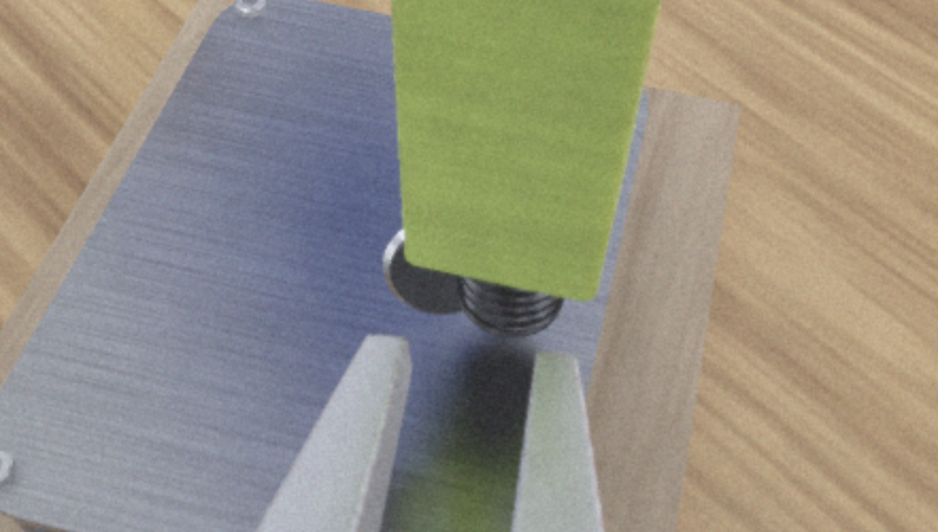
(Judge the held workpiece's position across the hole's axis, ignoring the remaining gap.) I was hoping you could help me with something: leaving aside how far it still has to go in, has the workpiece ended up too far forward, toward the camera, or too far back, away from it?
forward
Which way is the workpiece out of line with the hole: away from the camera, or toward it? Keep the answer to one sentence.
It is out of line toward the camera.
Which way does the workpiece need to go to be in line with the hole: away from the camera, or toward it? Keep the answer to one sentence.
It needs to go away from the camera.
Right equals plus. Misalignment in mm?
11 mm
